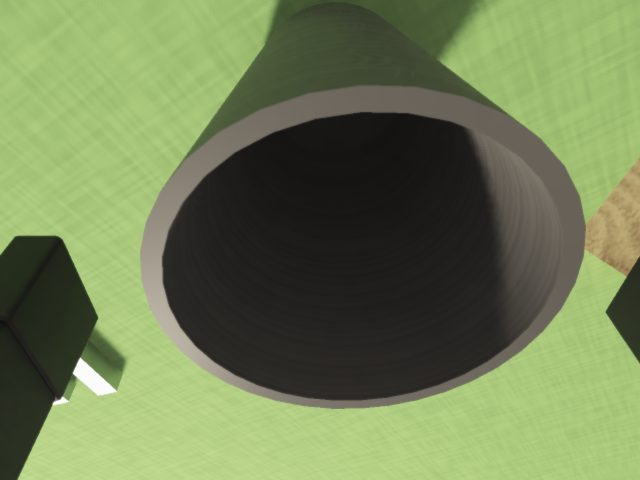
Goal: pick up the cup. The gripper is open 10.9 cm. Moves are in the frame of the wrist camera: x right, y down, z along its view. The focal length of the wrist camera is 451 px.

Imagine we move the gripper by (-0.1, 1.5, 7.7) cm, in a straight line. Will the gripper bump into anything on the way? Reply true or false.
false

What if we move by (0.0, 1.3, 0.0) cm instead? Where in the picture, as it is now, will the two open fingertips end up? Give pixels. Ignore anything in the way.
(82, 348) and (626, 340)

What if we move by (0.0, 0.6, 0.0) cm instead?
(84, 311) and (624, 305)
